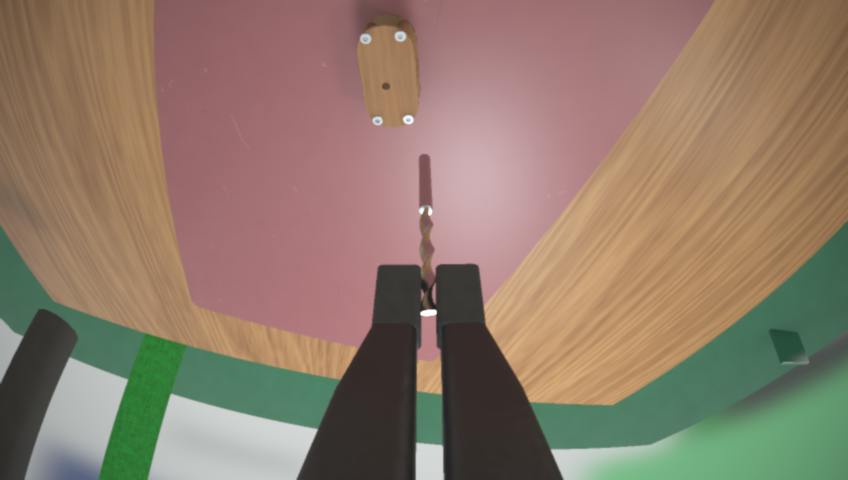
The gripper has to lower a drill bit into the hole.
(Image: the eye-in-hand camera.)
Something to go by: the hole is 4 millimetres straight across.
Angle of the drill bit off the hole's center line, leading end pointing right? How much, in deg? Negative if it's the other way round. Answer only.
-2
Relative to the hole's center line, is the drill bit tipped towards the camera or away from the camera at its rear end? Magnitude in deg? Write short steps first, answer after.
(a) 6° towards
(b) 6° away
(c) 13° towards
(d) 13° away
Leading end at [424, 158]
50 mm back along its center line: [427, 273]
If it were straight, that would be at [415, 286]
The difference has a component of 13.3 px towards the camera
At about 2.55 px/mm, that's 13.3 / 2.55 = 5.2 mm
Its rear end leans asin(5.2 / 50) = 6° that way, so its leading end points away from the camera
Final answer: a
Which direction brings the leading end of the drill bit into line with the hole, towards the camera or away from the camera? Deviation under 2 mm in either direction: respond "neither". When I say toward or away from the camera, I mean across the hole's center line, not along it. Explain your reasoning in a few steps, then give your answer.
Leading end at [424, 158], hole at [386, 86]
Gap along the axis ≈ 67.8 mm
Pushed straight in, it lands at [430, 70]
Its miss has a component of 23.1 px towards the camera
Scale that way ≈ 1.9 px/mm
Offset = 23.1 / 1.9 = 12.2 mm
Final answer: Away
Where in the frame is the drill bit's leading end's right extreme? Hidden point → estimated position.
[430, 158]
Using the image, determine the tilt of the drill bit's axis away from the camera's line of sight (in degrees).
32
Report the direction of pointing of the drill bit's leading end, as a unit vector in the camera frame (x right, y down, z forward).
[-0.02, -0.68, 0.73]
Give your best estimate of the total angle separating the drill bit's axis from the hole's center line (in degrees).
6
